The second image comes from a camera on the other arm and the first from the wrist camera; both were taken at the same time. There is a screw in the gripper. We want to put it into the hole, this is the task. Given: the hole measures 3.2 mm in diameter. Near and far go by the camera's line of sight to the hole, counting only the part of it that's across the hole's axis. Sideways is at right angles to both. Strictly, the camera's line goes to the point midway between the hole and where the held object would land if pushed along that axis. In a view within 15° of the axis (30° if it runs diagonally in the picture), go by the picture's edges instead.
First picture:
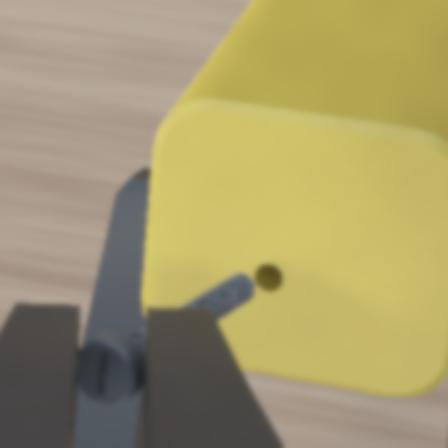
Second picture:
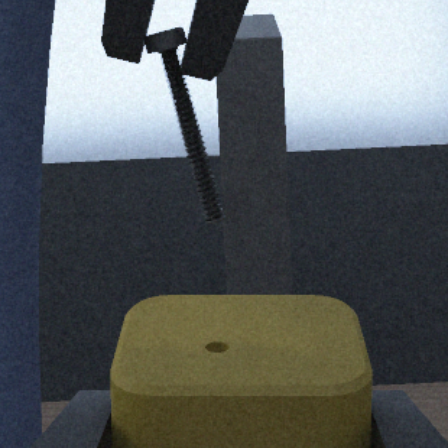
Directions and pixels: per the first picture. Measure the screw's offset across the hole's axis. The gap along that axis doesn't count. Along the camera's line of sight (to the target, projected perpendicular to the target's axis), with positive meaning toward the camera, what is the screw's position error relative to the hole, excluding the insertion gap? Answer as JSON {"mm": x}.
{"mm": 5.4}
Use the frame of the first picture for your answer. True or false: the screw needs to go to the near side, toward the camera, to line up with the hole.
False
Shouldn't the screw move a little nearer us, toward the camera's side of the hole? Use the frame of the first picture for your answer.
No
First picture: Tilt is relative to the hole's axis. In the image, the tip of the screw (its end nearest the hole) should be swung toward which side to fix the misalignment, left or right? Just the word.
left
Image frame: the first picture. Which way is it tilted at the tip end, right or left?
right
